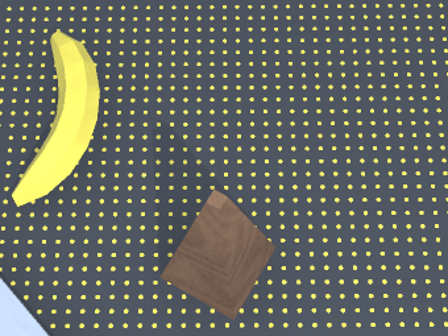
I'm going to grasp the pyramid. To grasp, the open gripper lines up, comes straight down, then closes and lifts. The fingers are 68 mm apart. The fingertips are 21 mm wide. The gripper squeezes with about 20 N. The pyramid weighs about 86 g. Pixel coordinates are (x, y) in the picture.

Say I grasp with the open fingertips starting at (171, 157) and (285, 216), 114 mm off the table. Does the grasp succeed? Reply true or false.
true
